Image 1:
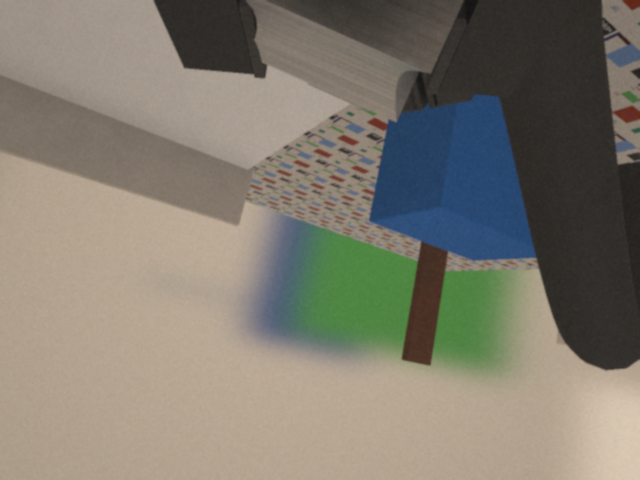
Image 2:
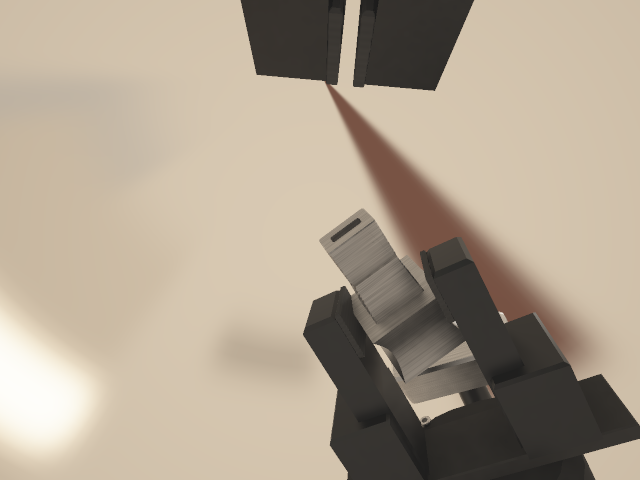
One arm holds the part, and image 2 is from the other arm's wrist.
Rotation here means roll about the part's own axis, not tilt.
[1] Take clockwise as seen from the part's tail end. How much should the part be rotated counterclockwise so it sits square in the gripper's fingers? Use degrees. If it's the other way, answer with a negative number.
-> 18

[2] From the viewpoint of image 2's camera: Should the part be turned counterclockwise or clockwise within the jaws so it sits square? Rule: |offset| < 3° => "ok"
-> clockwise

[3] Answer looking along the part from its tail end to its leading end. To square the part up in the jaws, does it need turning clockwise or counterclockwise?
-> counterclockwise

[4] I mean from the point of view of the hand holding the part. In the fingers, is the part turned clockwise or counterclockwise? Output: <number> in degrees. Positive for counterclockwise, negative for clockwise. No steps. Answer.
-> -18
